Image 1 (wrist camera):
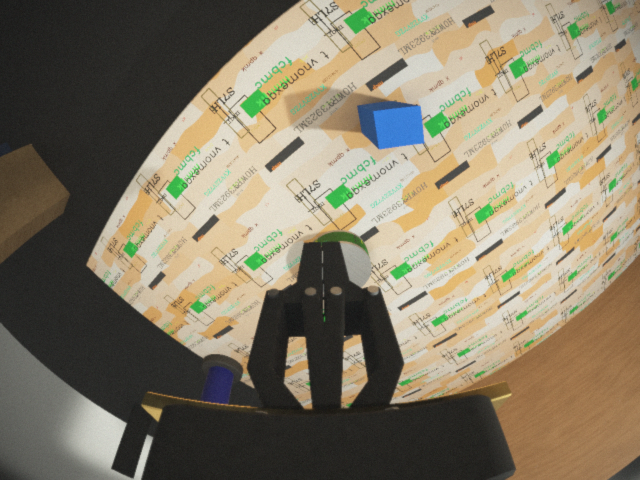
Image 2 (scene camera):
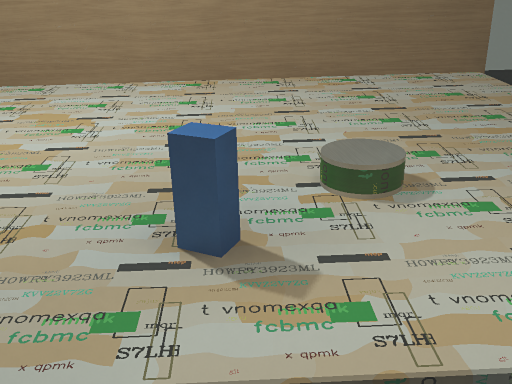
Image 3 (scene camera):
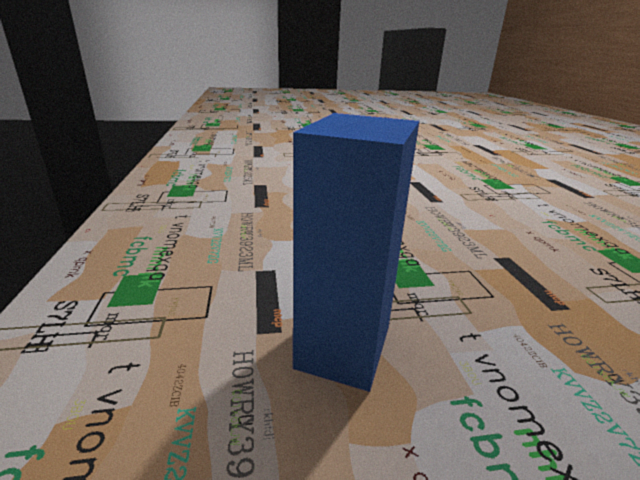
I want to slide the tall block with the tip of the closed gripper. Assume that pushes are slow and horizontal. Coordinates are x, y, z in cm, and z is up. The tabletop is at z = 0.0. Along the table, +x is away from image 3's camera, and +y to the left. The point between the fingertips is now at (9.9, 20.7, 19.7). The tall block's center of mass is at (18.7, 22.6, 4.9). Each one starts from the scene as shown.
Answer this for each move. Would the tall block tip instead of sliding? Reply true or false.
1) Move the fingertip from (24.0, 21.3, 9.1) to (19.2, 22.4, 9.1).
true
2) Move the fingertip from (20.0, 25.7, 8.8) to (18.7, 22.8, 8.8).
true
